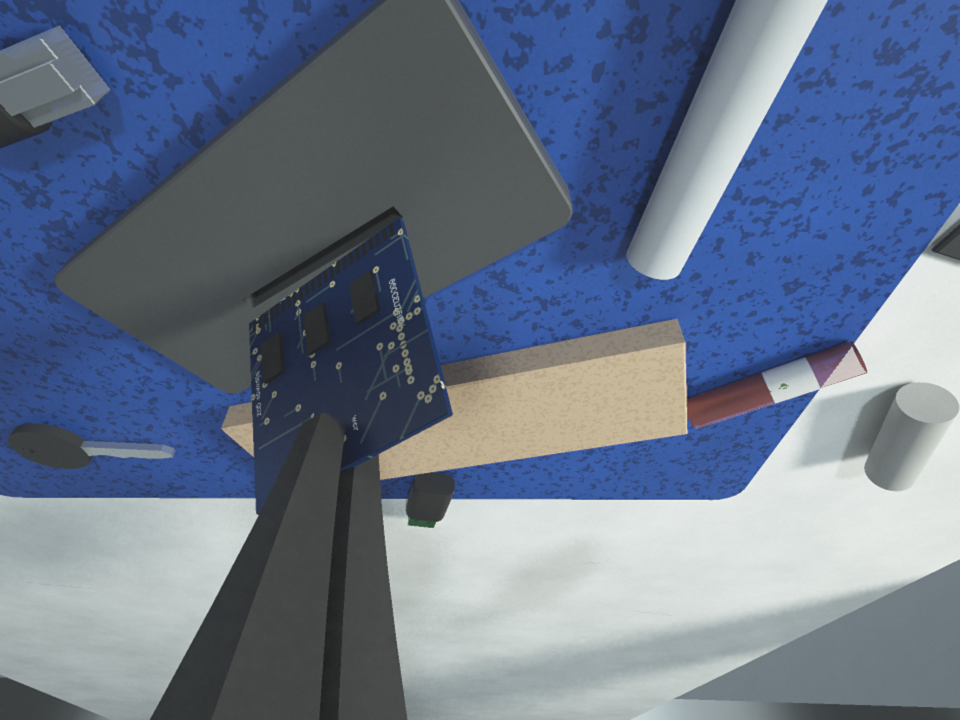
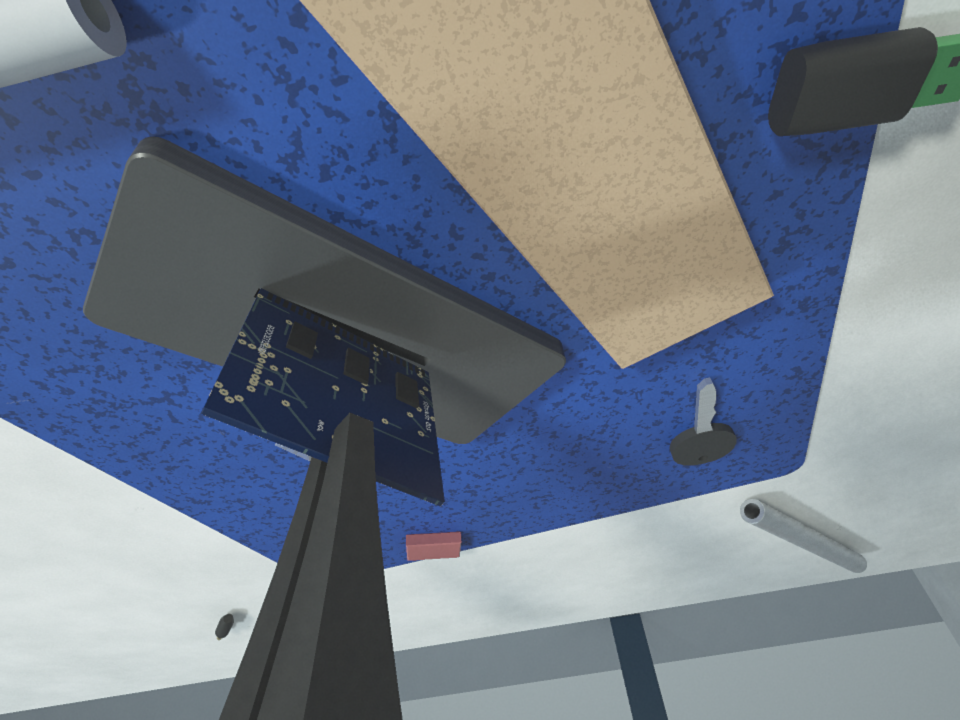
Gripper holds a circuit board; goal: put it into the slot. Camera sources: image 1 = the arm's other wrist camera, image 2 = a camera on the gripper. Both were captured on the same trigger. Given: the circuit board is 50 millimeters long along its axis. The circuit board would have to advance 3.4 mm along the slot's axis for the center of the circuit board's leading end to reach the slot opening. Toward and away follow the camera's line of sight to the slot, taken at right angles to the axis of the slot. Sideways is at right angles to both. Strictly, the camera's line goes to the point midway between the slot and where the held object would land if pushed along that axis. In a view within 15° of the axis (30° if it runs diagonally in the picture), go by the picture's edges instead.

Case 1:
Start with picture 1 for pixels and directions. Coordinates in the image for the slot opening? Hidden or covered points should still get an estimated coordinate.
[316, 261]
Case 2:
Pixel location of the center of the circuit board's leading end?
[321, 274]
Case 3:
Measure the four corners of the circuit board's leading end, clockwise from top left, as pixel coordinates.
[250, 321], [397, 217], [402, 221], [255, 324]
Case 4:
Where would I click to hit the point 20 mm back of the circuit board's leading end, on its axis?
[330, 342]
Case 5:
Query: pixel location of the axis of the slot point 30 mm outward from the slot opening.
[286, 354]
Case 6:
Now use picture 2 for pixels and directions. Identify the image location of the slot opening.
[349, 330]
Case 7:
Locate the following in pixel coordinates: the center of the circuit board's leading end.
[349, 334]
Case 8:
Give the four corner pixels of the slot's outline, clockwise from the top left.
[258, 288], [431, 359], [424, 366], [253, 297]
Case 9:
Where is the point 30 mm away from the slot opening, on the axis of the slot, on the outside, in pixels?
[340, 421]
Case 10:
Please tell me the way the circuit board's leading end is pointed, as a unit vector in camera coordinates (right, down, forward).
[-0.15, -0.52, 0.84]
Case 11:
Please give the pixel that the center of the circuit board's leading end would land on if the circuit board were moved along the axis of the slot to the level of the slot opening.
[350, 325]
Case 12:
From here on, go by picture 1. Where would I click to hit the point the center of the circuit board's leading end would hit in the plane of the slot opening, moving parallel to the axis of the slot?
[324, 265]
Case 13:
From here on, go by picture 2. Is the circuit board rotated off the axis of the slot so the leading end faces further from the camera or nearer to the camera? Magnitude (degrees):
17° further
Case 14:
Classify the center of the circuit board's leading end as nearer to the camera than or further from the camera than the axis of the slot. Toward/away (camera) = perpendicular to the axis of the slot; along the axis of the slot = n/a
nearer
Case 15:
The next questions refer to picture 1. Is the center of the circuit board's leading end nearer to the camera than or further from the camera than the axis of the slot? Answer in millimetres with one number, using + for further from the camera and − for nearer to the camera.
+0.3
